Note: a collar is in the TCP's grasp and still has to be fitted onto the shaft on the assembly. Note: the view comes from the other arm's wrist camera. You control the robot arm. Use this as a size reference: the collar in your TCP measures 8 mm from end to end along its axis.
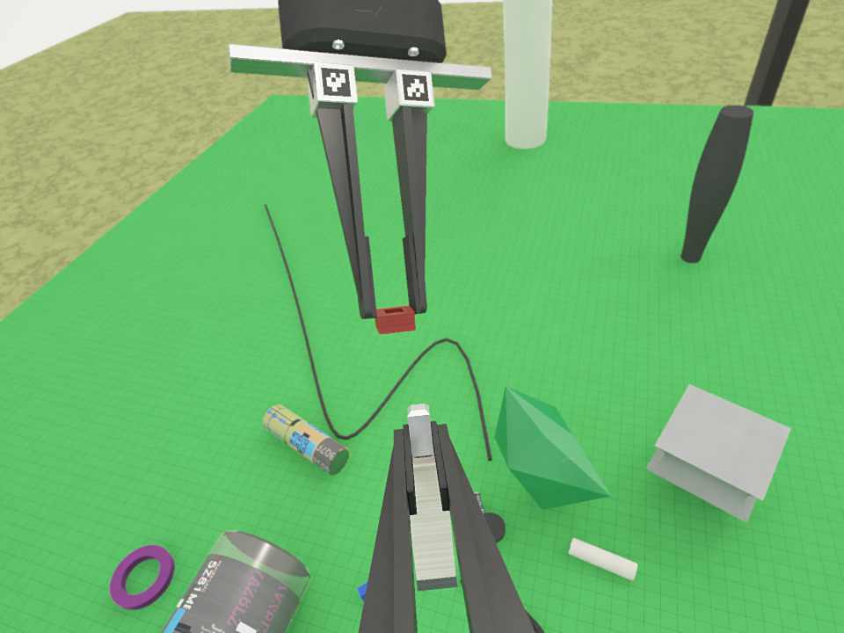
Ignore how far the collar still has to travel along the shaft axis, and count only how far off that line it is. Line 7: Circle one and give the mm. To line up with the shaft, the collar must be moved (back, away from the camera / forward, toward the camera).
Forward, toward the camera, 64.6 mm
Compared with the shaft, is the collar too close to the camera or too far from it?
Too far
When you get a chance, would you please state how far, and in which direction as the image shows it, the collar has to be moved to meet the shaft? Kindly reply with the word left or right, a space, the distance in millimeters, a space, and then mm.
right 5.4 mm
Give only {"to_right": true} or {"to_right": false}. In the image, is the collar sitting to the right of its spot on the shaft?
{"to_right": false}
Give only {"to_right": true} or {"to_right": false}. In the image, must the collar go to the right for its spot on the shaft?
{"to_right": true}
